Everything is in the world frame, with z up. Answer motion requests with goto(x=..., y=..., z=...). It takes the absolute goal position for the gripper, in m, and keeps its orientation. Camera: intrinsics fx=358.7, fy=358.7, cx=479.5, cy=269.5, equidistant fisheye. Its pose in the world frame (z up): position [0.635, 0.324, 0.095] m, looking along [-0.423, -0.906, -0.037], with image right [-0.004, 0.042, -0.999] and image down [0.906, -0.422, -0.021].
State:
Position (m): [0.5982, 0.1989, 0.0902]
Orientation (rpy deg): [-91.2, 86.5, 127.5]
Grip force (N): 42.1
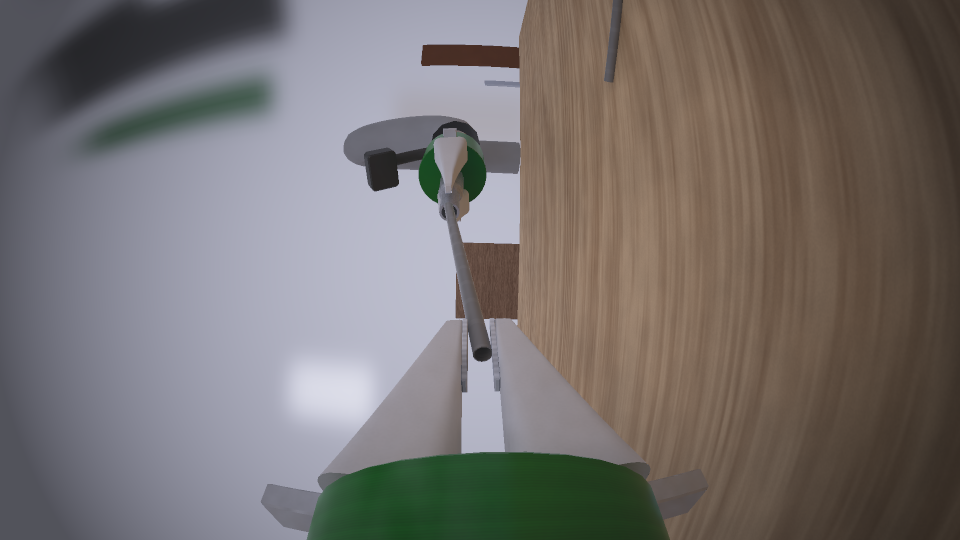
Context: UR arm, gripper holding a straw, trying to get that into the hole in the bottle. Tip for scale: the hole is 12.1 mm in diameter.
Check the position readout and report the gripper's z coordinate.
0.0902 m
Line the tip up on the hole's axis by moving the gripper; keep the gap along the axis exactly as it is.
goto(x=0.6021, y=0.1924, z=0.0898)
